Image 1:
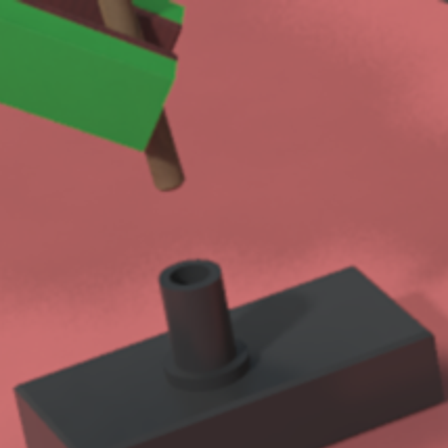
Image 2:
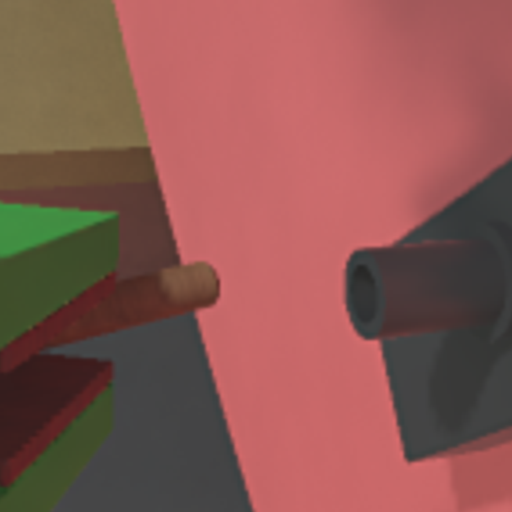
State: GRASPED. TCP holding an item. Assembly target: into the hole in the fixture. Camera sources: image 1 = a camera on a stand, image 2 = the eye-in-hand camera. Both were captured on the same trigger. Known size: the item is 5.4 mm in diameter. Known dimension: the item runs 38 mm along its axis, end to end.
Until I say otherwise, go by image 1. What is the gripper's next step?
Swing the item's rear end 6° right and 8° to the near side, pivoting on its tip. Move the item 3.2 mm to the far side. Then push it straight in.
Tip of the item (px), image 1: (171, 187)
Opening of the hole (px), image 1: (189, 274)
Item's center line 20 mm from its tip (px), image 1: (138, 77)
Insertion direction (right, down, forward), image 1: [0.10, 0.82, 0.57]
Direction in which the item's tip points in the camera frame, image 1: [0.22, 0.86, 0.46]
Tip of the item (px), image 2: (213, 281)
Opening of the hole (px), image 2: (363, 294)
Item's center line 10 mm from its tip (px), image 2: (132, 302)
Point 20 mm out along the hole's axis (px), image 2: (204, 310)
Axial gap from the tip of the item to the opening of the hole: 18.8 mm
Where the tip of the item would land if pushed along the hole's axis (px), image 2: (362, 268)
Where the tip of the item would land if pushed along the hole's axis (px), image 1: (190, 283)
